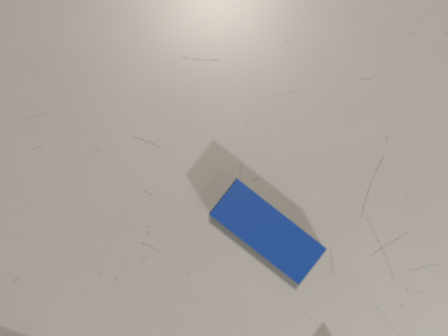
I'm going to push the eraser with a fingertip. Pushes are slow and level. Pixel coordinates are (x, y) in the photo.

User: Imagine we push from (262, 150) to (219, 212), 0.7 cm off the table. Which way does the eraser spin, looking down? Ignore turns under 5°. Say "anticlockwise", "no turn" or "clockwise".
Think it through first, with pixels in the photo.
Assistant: In the photo, it goes mostly down.
The center of mass is at (266, 230).
The push's line passes left of the center of mass.
Pushing down, left of the center of mass, turns it counterclockwise.
Answer: anticlockwise
